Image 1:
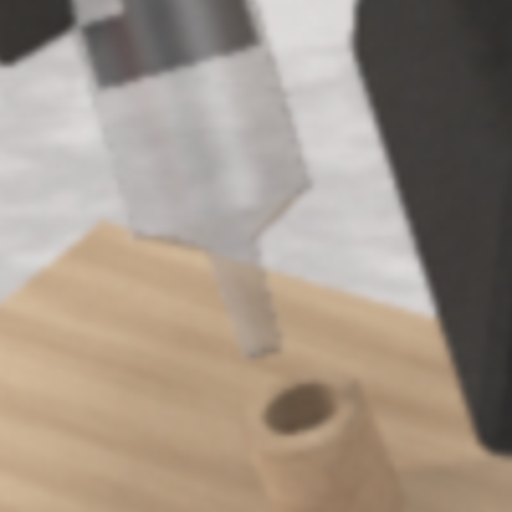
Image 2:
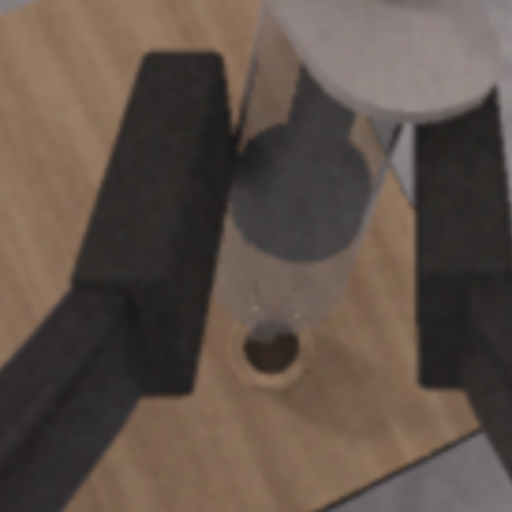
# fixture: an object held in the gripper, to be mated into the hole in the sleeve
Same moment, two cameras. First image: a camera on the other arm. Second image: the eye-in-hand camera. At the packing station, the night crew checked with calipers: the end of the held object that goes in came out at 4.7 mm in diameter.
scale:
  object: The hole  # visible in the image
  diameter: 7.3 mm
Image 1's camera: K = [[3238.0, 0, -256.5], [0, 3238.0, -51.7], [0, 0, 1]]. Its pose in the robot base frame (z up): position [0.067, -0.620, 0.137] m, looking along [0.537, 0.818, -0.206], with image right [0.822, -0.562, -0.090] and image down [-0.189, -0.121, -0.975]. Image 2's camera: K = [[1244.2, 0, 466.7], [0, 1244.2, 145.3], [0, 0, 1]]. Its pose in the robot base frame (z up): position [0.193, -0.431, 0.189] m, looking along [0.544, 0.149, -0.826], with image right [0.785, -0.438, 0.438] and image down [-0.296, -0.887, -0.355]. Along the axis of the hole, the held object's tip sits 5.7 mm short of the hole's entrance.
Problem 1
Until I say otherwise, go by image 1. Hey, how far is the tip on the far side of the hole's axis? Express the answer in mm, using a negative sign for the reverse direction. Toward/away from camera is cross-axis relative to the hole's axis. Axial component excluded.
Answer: 1.5
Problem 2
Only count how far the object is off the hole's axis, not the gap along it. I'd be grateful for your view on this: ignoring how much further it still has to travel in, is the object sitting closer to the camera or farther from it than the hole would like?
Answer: farther
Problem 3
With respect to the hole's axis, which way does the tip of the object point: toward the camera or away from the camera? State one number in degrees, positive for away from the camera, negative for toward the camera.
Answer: -28
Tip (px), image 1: (263, 353)
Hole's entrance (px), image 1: (301, 408)
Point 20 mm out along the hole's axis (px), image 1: (229, 224)
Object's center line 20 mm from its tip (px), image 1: (199, 134)
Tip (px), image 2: (262, 329)
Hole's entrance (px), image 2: (271, 346)
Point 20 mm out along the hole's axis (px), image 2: (267, 334)
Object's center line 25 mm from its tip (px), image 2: (294, 213)
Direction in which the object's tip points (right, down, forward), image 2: [-0.27, 0.63, 0.73]
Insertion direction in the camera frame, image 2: [-0.13, 0.23, 0.97]
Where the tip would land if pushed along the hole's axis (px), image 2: (263, 333)
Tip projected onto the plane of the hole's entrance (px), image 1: (284, 404)
